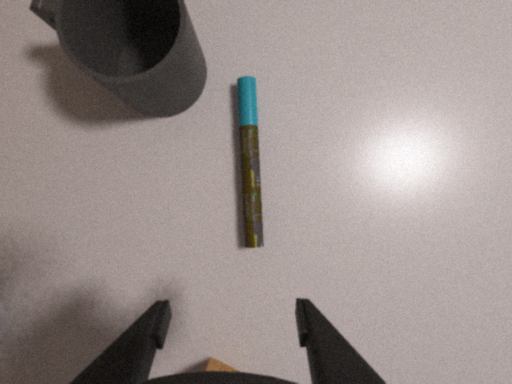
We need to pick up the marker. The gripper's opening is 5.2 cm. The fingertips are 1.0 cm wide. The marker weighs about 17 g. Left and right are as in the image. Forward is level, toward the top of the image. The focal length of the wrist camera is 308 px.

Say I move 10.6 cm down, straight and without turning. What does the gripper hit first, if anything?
Nothing

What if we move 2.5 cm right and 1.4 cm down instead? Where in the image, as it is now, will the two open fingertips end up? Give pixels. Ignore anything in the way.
(232, 296) and (345, 295)

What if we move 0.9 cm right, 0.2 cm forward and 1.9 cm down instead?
(201, 289) and (309, 287)

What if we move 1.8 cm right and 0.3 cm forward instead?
(214, 299) and (338, 297)

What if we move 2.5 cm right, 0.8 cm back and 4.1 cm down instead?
(236, 295) and (331, 294)

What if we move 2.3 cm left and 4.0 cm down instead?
(149, 281) and (244, 279)

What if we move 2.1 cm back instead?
(169, 357) and (294, 356)

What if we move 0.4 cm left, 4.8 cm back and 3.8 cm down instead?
(181, 372) and (278, 370)

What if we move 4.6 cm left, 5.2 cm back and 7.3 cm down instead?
(130, 347) and (210, 346)
